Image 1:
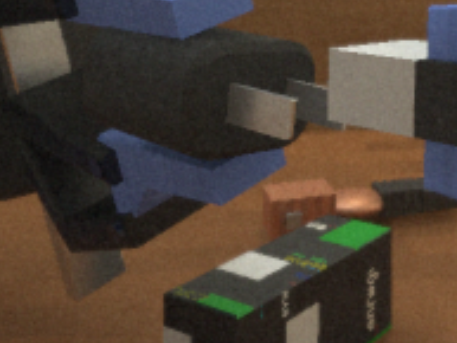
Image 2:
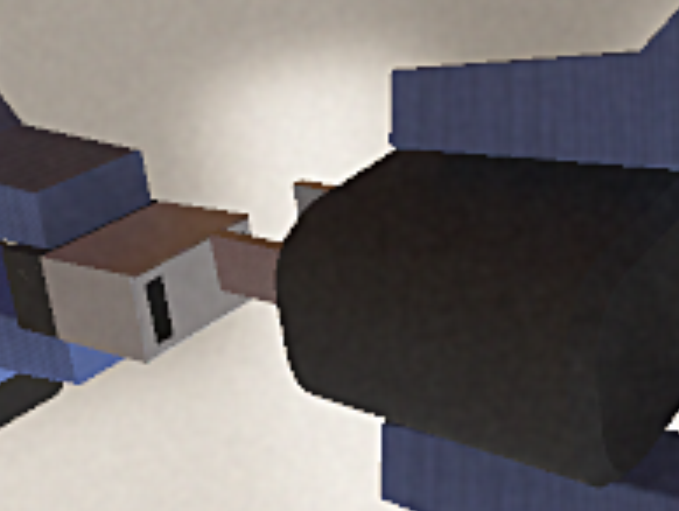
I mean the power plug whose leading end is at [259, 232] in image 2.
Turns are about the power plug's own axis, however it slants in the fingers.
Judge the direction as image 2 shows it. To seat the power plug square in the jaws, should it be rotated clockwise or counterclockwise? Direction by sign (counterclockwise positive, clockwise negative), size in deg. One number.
-19.8
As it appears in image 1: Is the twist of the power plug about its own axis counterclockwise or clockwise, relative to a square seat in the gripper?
clockwise
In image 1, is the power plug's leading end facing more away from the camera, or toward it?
toward
